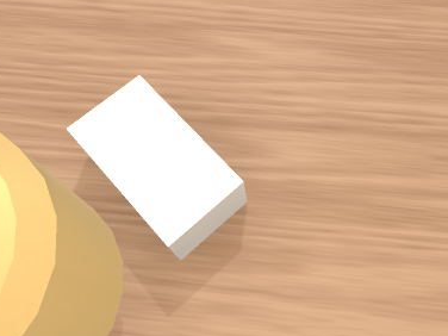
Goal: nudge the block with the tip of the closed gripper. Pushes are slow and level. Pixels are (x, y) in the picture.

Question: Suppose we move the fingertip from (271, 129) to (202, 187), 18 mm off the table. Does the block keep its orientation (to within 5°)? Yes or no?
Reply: No
